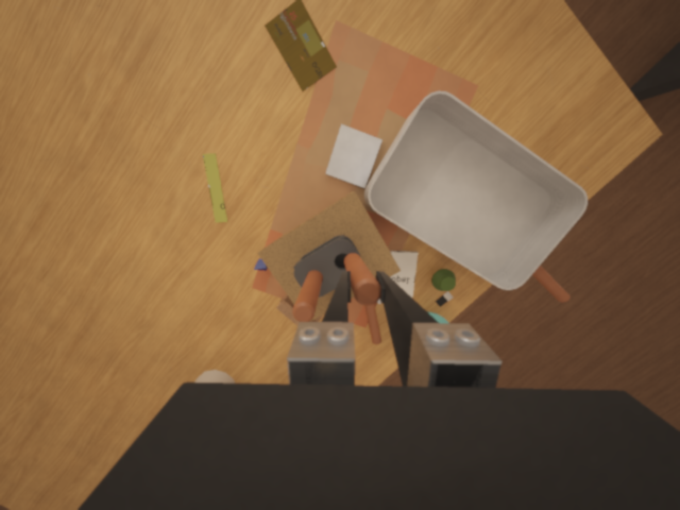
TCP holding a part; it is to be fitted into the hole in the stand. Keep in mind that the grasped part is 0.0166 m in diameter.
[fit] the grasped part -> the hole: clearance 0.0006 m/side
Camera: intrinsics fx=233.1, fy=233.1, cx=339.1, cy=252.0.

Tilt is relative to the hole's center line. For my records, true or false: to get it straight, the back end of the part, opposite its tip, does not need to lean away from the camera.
False
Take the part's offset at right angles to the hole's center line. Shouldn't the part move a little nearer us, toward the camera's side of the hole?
No
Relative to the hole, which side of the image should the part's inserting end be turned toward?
Right
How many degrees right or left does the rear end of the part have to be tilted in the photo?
3° left.
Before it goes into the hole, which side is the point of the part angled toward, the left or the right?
It's angled toward the left.
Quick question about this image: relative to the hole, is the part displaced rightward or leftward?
It's displaced rightward.
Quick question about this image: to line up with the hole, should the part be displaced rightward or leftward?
It should be displaced leftward.
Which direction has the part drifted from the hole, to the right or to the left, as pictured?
It has drifted to the right.
